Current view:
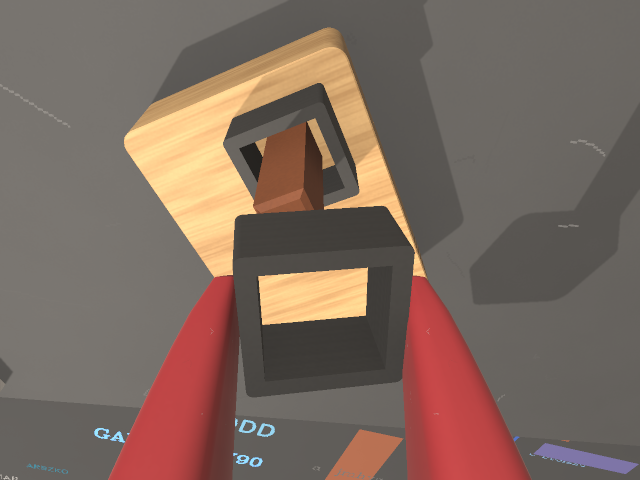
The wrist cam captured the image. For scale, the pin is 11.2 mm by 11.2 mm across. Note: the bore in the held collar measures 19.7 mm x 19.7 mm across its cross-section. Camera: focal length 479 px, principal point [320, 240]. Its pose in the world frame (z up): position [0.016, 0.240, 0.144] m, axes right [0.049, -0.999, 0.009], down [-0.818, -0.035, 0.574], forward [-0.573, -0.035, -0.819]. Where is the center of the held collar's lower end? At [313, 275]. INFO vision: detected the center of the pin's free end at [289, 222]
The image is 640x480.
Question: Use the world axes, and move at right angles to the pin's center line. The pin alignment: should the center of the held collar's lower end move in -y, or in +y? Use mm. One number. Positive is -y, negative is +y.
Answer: -5.1

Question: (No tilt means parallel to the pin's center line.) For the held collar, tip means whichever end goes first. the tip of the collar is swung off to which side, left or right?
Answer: left

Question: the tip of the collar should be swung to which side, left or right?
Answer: right

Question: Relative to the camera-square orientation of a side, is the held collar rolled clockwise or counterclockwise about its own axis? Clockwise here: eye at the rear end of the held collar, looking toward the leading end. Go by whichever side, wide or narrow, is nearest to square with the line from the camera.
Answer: Clockwise

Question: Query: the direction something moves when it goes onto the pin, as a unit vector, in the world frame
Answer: [0.00, 0.00, -1.00]

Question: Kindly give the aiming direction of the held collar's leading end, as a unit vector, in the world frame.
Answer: [-0.14, 0.12, -0.98]

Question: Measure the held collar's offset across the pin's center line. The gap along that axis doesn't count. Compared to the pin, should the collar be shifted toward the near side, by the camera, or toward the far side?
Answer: Toward the near side, 1.1 mm.

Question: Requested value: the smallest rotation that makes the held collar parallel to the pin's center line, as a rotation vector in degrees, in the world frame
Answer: [-7, -8, 0]

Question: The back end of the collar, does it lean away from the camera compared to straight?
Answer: No

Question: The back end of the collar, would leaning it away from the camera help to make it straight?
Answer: Yes

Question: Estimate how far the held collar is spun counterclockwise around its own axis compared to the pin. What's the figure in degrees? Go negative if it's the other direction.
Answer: -22

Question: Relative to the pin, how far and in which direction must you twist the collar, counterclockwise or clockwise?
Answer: Twist it 22° counterclockwise.

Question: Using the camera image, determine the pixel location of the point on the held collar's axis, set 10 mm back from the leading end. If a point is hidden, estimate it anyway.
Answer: [321, 308]

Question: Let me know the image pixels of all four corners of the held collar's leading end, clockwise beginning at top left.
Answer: [233, 214], [388, 204], [381, 327], [246, 339]

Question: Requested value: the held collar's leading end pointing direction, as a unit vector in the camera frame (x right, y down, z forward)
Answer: [-0.13, -0.46, 0.88]

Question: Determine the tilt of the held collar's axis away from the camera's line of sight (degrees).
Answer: 32°

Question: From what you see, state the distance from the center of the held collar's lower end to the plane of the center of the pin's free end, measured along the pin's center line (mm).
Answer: 15.4 mm

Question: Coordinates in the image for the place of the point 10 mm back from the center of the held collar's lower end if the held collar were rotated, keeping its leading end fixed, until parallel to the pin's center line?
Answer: [313, 314]

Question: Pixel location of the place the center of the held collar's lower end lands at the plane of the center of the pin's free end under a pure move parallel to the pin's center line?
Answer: [314, 228]
